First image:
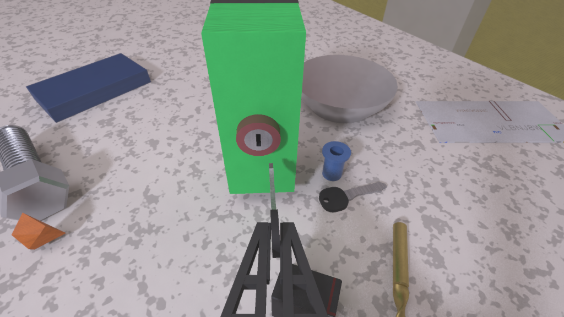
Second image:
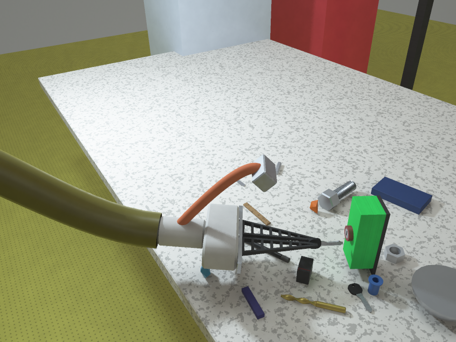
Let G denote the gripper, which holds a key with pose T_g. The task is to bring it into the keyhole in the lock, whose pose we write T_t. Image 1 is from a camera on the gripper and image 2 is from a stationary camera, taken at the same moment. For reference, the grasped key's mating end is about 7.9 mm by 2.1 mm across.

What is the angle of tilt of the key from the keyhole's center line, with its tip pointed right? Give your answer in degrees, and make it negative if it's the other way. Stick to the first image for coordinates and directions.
-1
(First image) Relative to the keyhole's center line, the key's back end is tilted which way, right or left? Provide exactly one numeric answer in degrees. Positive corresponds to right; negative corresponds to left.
+1
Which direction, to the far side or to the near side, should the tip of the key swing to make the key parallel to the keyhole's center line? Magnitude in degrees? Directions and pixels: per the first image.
0 degrees
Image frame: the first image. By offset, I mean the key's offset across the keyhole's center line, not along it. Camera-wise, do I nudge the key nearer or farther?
nearer
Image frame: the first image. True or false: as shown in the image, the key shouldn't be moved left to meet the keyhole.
False
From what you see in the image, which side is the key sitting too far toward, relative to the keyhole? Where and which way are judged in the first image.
The right
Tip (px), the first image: (270, 164)
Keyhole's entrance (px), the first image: (258, 140)
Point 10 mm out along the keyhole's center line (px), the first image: (258, 154)
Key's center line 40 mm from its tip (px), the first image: (275, 233)
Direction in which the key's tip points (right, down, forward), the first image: [-0.06, -0.71, 0.70]
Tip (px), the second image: (342, 242)
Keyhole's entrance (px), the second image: (346, 233)
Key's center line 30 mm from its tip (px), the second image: (321, 243)
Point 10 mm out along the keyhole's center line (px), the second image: (339, 233)
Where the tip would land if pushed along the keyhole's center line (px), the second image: (346, 242)
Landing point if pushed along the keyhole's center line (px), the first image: (270, 157)
